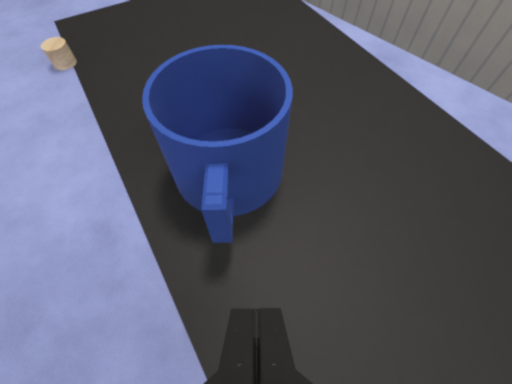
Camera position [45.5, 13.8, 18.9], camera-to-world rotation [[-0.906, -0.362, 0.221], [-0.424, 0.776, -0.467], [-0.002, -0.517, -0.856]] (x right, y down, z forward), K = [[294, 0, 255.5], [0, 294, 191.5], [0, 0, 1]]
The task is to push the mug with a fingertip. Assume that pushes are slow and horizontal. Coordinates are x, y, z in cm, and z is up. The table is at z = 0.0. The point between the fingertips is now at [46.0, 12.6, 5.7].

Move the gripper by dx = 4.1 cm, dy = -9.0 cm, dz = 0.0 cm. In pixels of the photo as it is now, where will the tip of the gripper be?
[258, 144]

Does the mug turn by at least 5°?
Yes
